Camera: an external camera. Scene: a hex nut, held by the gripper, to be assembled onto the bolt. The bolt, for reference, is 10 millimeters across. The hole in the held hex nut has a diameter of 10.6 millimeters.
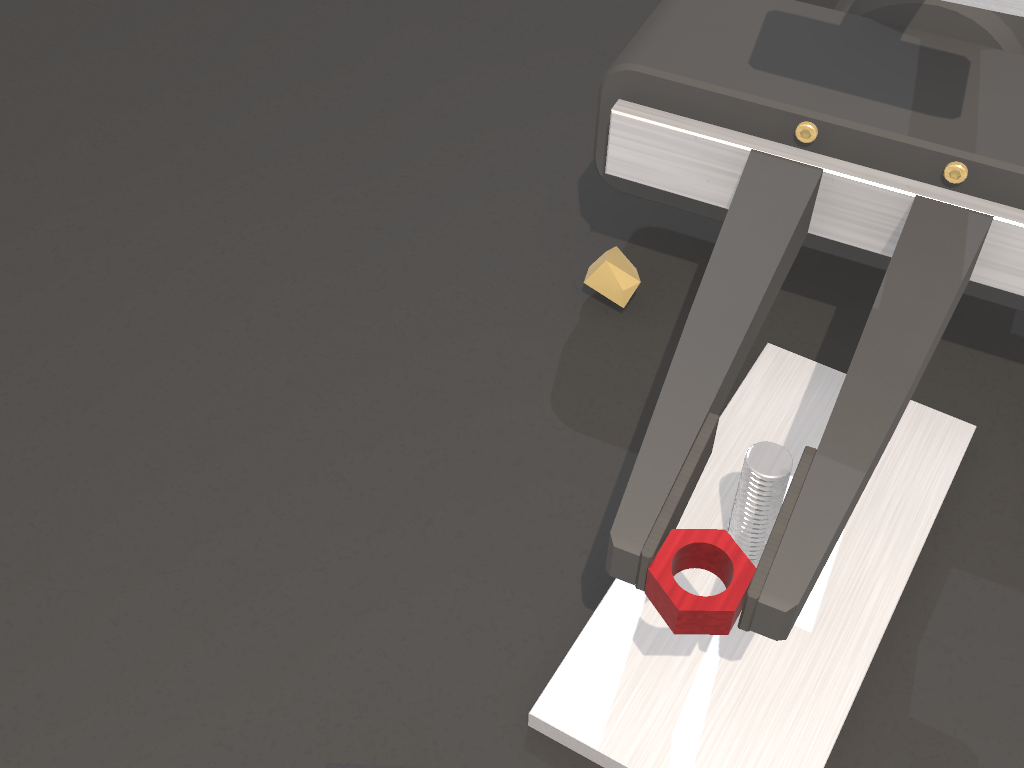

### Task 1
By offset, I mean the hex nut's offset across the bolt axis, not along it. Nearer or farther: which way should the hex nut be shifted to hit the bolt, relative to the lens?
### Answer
Farther

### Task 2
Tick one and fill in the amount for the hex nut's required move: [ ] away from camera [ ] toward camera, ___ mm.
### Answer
Away from camera, 43.7 mm

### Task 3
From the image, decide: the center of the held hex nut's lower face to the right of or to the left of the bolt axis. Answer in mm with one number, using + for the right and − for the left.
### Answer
-6.9

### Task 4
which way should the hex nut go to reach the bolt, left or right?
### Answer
right

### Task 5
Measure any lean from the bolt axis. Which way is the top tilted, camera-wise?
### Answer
Toward the camera.

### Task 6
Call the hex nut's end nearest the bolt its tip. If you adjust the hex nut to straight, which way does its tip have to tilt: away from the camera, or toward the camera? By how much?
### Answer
Toward the camera, 4 degrees

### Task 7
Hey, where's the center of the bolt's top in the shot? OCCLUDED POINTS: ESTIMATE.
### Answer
[769, 458]

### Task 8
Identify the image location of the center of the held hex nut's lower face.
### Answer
[697, 594]

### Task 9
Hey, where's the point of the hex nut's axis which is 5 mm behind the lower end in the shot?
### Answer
[700, 579]

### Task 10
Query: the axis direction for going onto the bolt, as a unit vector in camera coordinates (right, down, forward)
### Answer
[-0.02, 0.68, 0.73]

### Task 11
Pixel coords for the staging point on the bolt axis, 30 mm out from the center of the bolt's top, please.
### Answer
[797, 355]

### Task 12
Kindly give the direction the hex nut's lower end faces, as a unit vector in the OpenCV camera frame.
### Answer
[0.01, 0.64, 0.77]

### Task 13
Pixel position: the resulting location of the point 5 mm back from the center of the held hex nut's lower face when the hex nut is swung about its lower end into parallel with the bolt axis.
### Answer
[700, 578]

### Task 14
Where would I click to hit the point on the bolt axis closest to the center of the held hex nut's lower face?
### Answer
[778, 425]

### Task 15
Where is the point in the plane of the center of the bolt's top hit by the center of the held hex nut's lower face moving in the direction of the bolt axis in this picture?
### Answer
[690, 625]
